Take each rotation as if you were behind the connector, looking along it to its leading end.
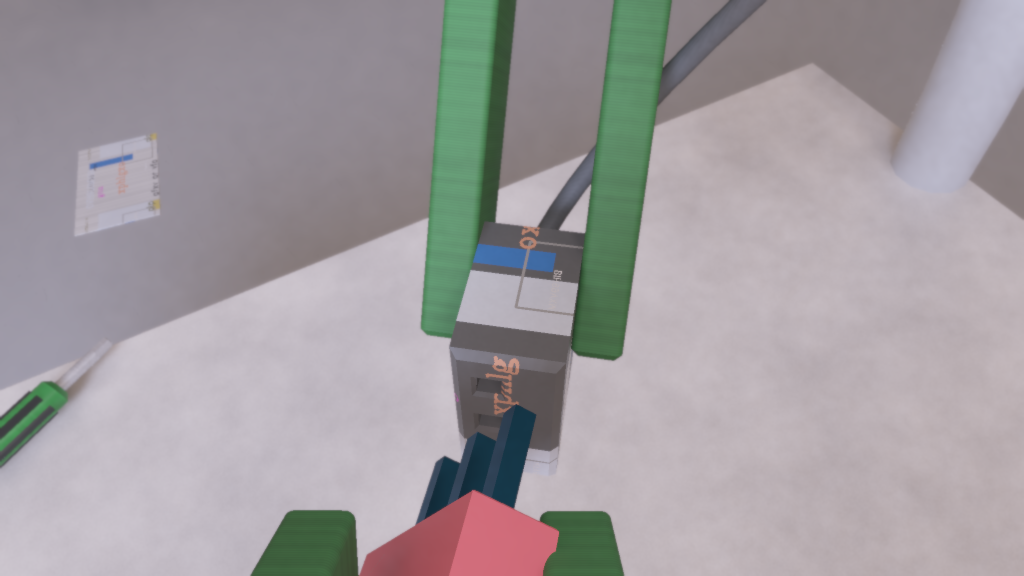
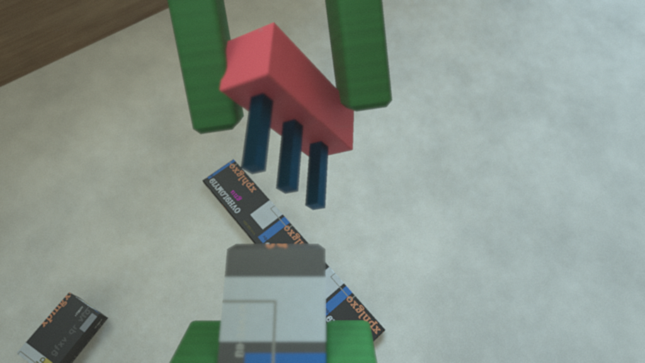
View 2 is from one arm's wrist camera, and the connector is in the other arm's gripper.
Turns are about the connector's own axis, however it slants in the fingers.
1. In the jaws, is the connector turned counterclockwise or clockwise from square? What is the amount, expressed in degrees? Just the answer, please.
31 degrees clockwise
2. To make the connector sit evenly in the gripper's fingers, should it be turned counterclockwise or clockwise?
counterclockwise
